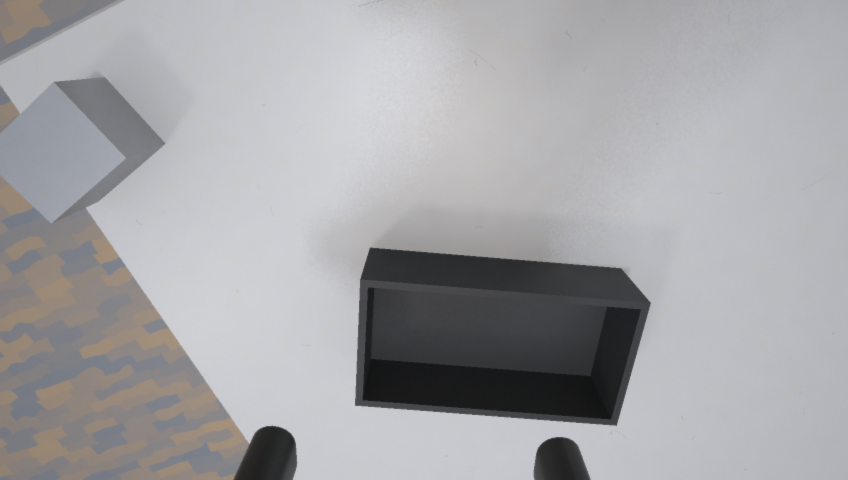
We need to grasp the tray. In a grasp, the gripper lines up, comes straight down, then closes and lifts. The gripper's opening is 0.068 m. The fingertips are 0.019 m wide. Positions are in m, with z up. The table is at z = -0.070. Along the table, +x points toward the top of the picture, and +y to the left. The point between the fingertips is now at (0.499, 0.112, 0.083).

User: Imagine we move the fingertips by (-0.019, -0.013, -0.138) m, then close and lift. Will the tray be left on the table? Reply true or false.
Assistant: true

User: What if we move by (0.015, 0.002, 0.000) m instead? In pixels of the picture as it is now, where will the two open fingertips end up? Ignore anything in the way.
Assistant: (283, 408) and (529, 418)

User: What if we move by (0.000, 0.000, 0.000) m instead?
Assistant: (298, 450) and (535, 460)

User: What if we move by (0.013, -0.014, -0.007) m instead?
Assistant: (346, 397) and (579, 406)

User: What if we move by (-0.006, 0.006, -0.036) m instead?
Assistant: (307, 389) and (497, 397)

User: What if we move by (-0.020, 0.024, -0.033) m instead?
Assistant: (259, 425) and (446, 432)

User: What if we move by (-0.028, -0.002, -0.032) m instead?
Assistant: (332, 444) and (517, 451)

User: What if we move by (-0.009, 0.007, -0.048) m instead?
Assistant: (312, 375) and (489, 382)
